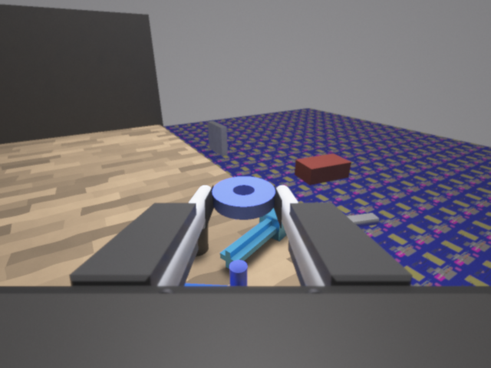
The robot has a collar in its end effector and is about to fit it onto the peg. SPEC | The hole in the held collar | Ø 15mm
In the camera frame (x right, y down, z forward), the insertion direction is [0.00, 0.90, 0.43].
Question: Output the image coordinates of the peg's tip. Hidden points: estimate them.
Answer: (238, 266)

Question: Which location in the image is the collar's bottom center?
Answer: (243, 202)

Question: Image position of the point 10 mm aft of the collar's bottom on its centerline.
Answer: (243, 190)

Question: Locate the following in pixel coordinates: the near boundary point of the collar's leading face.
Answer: (244, 220)

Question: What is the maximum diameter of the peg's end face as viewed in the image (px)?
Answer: 18

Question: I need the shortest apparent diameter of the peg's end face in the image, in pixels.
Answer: 13

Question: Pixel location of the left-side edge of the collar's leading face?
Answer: (213, 203)

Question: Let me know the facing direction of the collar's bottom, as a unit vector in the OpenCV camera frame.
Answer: [0.00, 0.89, 0.46]

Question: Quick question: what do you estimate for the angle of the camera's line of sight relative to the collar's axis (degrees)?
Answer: 58.9

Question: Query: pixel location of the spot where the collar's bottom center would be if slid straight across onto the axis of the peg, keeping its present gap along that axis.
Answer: (237, 204)

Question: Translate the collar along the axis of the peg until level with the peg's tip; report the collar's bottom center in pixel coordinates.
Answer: (244, 264)

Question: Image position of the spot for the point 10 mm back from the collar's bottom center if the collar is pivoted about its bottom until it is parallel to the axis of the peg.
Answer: (243, 189)

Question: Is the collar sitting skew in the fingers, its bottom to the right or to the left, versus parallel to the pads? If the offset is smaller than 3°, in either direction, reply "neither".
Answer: neither

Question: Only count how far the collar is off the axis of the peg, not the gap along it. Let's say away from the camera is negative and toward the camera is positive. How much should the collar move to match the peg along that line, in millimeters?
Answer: +1.8 mm

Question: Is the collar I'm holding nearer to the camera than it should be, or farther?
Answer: It's farther than it should be.
